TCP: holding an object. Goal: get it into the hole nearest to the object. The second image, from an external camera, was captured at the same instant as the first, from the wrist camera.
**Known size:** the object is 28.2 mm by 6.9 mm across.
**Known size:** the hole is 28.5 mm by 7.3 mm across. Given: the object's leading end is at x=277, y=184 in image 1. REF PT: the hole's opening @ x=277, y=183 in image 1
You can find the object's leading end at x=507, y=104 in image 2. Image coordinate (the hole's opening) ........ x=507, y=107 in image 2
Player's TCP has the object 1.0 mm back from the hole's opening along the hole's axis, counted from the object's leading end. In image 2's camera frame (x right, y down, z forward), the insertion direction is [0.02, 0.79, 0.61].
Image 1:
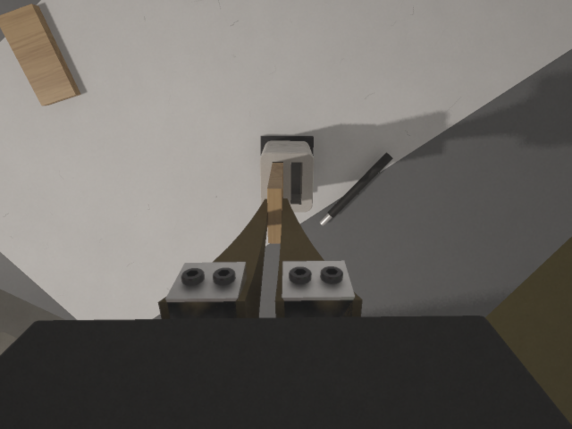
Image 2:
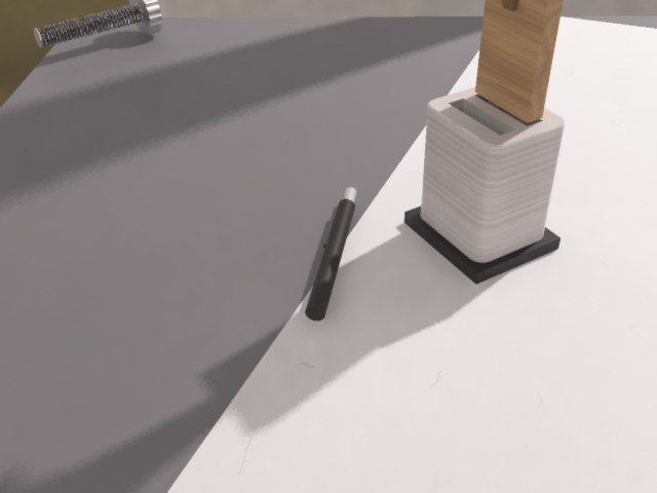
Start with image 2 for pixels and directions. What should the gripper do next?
It's lined up and straight, so push it straight in.

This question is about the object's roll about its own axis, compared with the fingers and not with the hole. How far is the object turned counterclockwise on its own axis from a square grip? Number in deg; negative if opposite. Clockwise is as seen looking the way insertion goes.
-1
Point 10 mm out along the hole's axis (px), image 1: x=277, y=187
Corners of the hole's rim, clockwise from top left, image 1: x=272, y=161, x=283, y=161, x=283, y=204, x=272, y=204
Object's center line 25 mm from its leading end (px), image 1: x=276, y=195
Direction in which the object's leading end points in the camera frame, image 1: [0.00, -0.35, 0.94]
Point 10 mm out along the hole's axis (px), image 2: x=511, y=81
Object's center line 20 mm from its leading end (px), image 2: x=515, y=52
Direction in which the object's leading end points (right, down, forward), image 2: [0.02, 0.79, 0.62]
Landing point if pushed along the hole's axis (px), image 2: x=507, y=107
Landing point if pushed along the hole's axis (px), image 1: x=277, y=183
